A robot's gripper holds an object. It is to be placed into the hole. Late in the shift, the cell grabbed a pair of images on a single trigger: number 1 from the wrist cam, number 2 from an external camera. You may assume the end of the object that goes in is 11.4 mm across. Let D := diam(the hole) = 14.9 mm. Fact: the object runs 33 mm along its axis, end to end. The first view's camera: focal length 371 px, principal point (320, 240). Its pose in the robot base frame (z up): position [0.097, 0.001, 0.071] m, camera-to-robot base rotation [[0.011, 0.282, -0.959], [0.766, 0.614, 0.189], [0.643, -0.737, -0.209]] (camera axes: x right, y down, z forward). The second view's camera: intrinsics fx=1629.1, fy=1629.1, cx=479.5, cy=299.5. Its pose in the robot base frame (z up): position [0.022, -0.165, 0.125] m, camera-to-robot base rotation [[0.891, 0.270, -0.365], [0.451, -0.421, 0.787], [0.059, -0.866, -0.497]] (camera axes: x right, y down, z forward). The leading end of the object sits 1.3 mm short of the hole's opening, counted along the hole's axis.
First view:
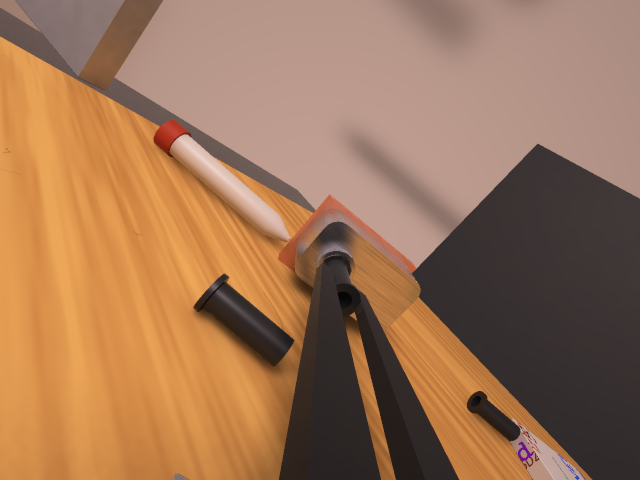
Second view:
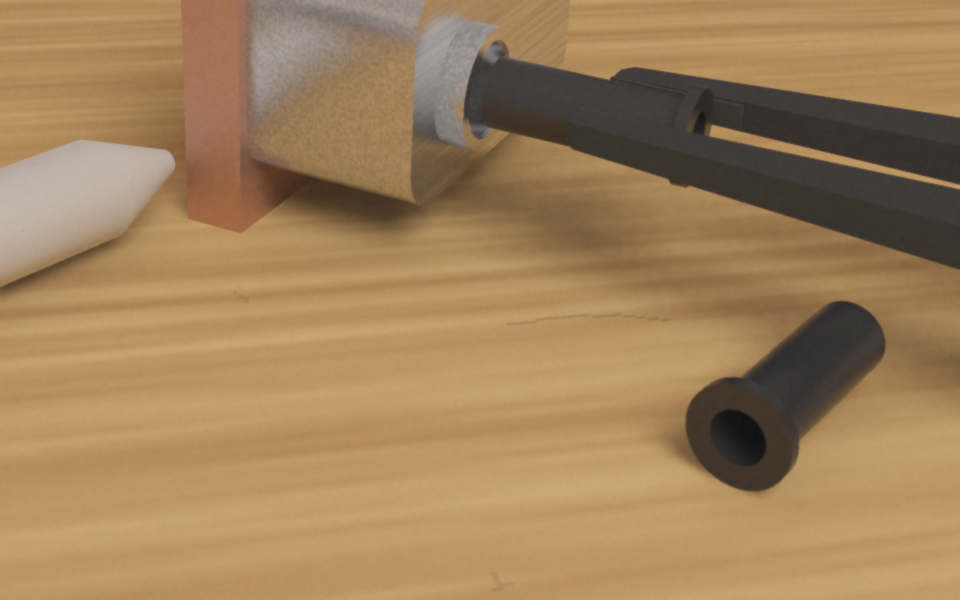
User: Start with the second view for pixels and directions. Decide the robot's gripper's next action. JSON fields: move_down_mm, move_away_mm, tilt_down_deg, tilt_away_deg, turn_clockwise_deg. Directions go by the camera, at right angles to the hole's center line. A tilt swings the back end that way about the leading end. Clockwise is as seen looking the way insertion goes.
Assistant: {"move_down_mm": -0.1, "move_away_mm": 0.3, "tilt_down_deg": 0, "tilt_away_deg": 0, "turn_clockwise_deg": 0}
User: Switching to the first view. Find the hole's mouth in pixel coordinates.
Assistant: (335, 269)
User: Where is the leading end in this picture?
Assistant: (335, 269)
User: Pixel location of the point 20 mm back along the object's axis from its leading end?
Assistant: (339, 286)
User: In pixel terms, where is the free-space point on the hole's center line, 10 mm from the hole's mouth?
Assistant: (337, 277)
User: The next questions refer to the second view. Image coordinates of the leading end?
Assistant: (496, 92)
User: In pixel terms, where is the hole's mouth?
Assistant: (489, 90)
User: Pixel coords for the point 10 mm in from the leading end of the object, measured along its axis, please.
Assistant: (555, 105)
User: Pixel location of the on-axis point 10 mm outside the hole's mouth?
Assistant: (548, 103)
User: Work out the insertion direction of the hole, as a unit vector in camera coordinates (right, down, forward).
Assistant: [-0.91, -0.25, 0.33]
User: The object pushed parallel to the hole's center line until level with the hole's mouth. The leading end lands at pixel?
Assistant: (488, 90)
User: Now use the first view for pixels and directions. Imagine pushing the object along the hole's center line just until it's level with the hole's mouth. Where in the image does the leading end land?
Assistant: (335, 268)
